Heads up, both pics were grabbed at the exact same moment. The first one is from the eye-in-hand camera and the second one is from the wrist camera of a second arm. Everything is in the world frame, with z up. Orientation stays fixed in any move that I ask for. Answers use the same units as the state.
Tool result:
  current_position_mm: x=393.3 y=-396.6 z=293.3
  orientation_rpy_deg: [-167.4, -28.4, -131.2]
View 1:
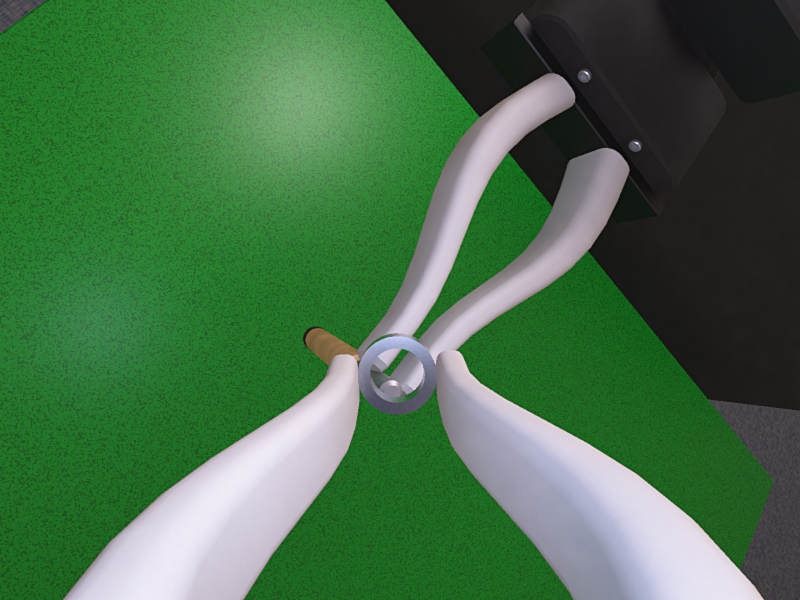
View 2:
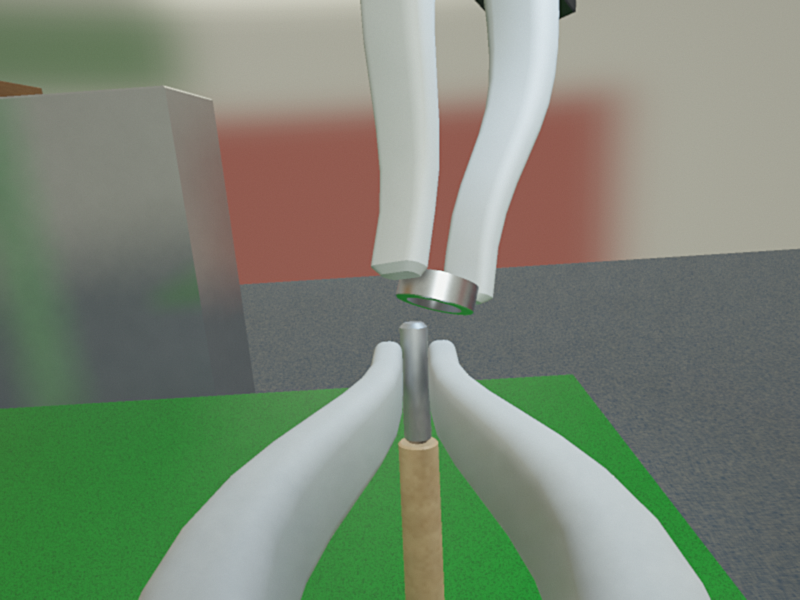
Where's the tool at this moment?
x=393.3 y=-396.6 z=293.3
